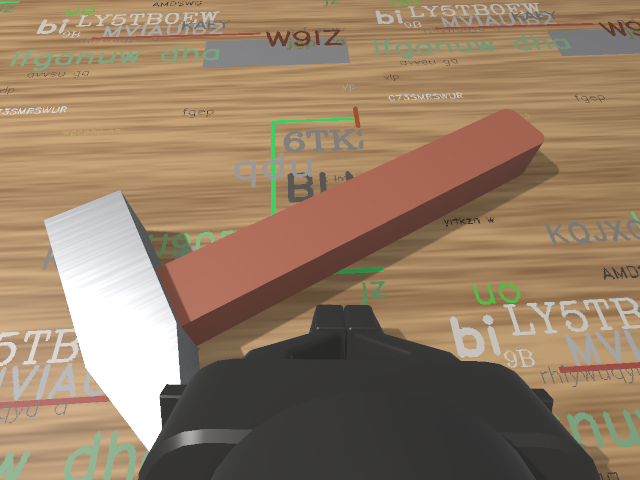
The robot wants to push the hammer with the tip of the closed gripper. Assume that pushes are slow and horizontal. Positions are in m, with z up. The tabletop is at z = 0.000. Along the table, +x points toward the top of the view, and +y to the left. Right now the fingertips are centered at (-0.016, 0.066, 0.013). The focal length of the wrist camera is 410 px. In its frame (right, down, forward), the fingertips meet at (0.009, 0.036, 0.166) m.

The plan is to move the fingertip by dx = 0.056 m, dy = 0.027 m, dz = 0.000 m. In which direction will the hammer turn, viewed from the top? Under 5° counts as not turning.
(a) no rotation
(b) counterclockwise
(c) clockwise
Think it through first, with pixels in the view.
The push goes from (343, 328) to (283, 215).
In the view, it goes mostly up.
The center of mass is at (158, 303).
The push's line passes right of the center of mass.
Pushing up, right of the center of mass, turns it counterclockwise.
Answer: b

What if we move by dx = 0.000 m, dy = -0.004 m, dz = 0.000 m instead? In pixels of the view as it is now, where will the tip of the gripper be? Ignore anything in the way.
(353, 328)
